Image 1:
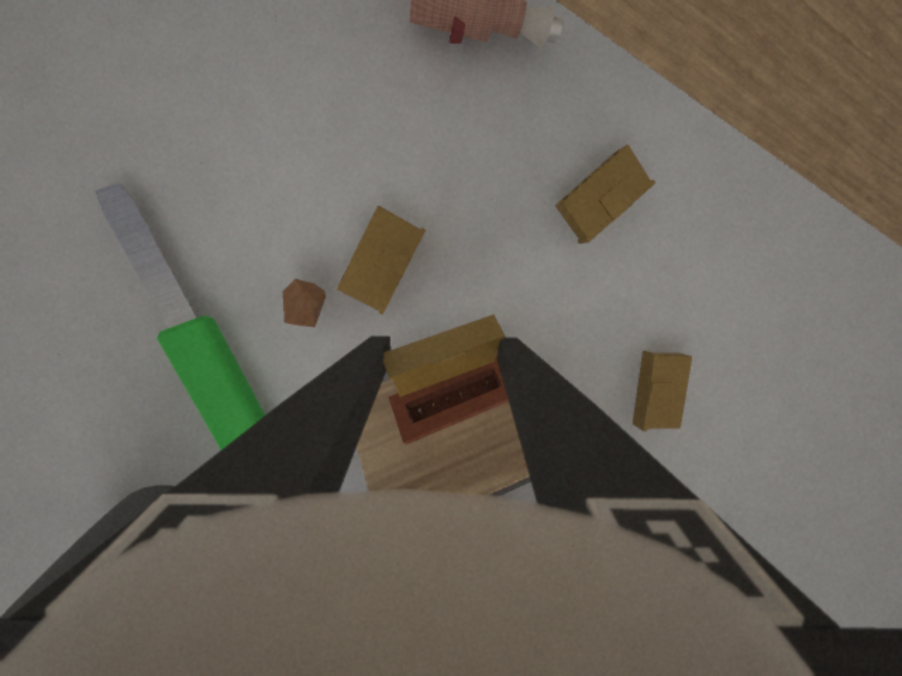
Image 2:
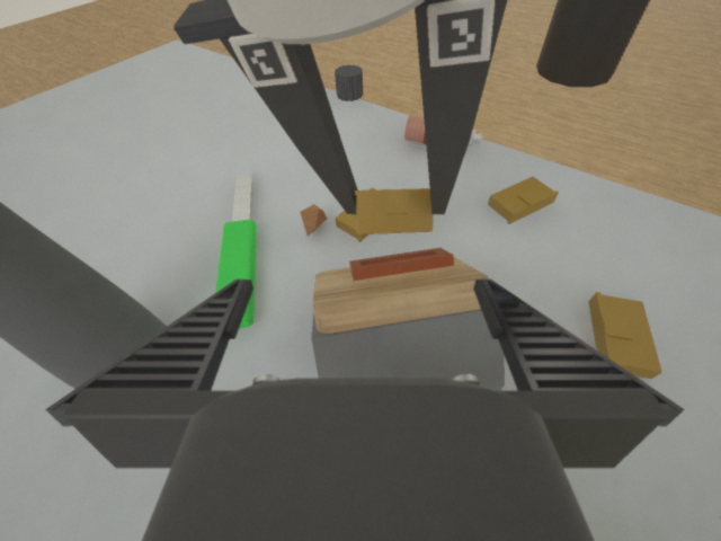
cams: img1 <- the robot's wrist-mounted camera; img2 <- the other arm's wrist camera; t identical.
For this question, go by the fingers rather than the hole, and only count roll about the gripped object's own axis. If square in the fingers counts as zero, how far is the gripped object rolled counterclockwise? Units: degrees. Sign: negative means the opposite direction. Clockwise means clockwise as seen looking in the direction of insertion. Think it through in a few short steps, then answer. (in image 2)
Across its leading end, its midline runs from (357, 233) to (430, 230)
Square in the fingers, that would run from (358, 231) to (432, 232)
So it's rolled about 22° counterclockwise
Answer: 22
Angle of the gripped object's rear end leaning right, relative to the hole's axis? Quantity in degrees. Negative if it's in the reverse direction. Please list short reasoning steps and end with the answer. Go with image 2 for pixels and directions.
Leading end at (394, 232)
20 mm back along its center line: (394, 193)
If it were straight, that would be at (390, 193)
The difference has a component of 4.1 px right
At about 1.98 px/mm, that's 4.1 / 1.98 = 2.1 mm
Its rear end leans asin(2.1 / 20) = 6° that way, so its leading end points left
Answer: 6
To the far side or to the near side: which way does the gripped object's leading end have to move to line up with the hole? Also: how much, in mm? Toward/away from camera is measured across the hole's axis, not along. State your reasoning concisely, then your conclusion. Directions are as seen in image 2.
Image 2: leading end at (394, 232), hole at (399, 257)
Image 1: leading end at (444, 369), hole at (453, 395)
Let g be the gap along the axis, d the offset away from image 2's camera, and s the offset to the right in image 2
s ≈ -0.9 mm
In image 2 it looks 13.7 mm out along the axis: 0.97 g + 0.23 d = 13.7
In image 1 it looks 10.3 mm out along the axis: 0.29 g + 0.95 d - 0.09 s = 10.3
Solving: g = 12.5 mm, d = 6.9 mm
Answer: Near side, 6.9 mm
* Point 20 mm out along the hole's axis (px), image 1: (448, 379)
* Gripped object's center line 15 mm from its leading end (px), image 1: (444, 353)
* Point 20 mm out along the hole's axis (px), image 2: (394, 219)
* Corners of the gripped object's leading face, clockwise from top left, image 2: (356, 232), (428, 229), (433, 231), (358, 234)
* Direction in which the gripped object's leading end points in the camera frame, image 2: [0.03, 0.97, 0.25]
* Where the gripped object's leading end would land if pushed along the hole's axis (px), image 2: (396, 255)
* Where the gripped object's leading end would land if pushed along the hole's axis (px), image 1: (447, 379)
